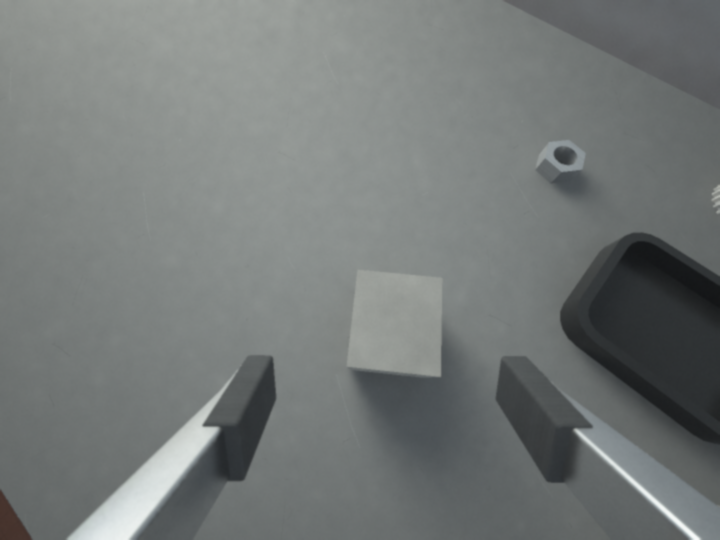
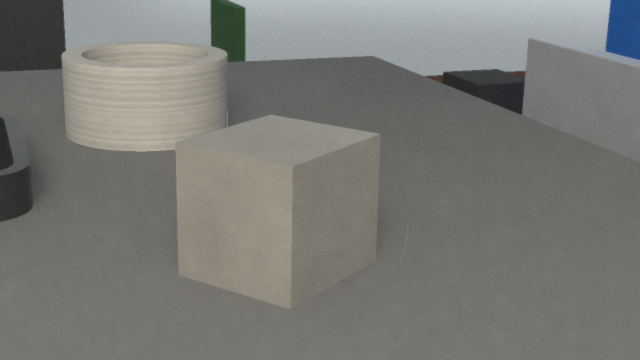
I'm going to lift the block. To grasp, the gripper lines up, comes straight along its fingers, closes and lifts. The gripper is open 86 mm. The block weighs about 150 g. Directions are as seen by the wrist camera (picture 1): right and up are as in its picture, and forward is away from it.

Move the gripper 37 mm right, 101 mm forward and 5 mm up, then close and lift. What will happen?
A finger hits the block on the way in.

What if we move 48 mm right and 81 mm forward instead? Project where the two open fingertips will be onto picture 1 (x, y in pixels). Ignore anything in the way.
(383, 334) and (516, 335)

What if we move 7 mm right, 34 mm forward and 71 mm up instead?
(307, 211) and (481, 212)
